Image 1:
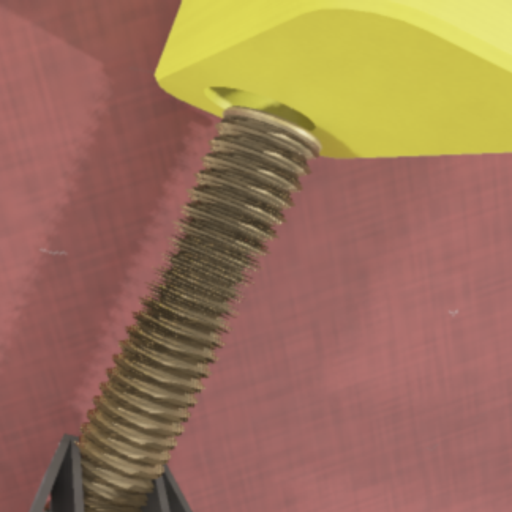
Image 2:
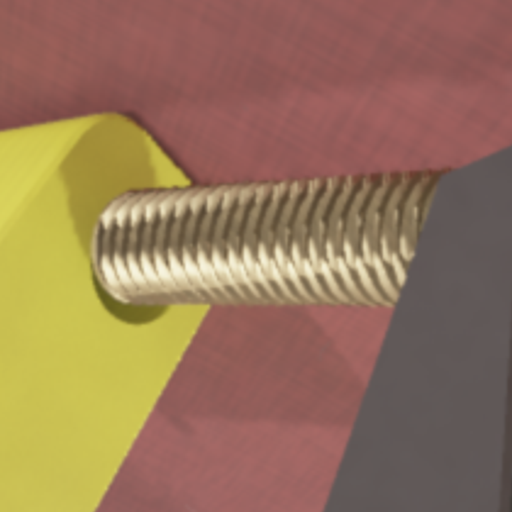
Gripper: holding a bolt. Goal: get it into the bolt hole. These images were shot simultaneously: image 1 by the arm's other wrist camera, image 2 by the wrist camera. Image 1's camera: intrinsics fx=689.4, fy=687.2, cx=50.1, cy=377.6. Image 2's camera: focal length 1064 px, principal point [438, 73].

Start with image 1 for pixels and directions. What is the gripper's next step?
Tilt the bolt's back end 3 degrees right, pivoting on its tip. Move the bolt 4 mm left and 2 mm closer to the camera. Then slide it straight in.
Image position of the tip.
[272, 127]
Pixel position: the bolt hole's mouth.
[258, 109]
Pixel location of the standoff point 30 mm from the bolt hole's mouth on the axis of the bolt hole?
[194, 265]
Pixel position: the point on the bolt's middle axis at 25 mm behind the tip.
[213, 253]
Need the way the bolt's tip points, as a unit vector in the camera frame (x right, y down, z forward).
[0.39, -0.90, -0.22]
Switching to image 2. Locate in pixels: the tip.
[134, 245]
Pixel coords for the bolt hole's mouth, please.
[140, 263]
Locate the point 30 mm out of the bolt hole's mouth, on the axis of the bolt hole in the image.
[264, 256]
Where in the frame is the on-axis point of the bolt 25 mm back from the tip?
[241, 242]
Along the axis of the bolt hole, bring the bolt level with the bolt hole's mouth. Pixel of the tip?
[128, 246]
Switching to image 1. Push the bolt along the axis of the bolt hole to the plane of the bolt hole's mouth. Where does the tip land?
[276, 118]
